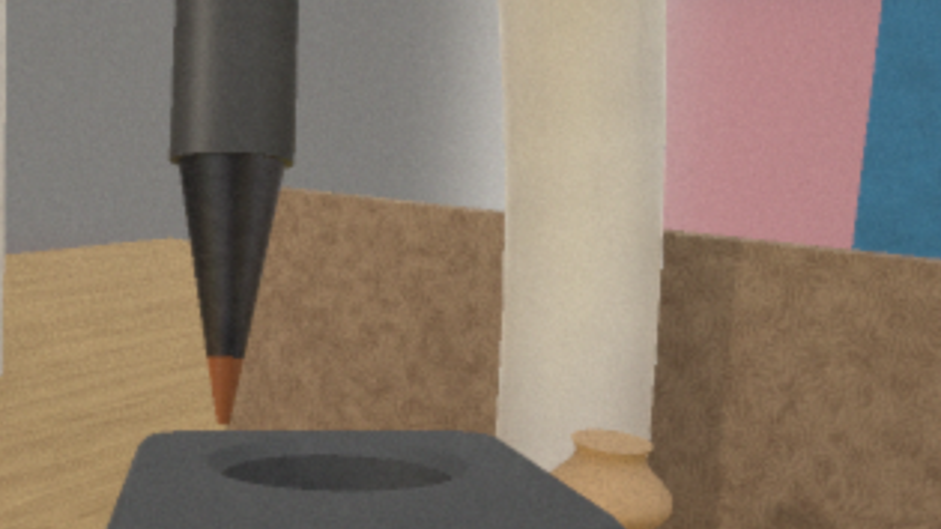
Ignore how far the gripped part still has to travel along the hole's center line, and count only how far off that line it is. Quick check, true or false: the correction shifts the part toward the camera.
True
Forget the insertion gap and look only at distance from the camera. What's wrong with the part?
Too far from the camera.
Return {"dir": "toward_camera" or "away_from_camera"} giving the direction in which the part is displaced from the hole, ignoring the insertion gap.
{"dir": "away_from_camera"}
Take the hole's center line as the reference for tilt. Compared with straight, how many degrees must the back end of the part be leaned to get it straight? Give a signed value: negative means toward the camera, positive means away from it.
-5°
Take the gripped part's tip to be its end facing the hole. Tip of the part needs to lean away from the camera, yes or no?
Yes
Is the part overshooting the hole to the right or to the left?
left
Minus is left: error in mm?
-12 mm
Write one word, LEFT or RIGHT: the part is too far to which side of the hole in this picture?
LEFT
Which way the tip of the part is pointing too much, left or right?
It points too much to the left.
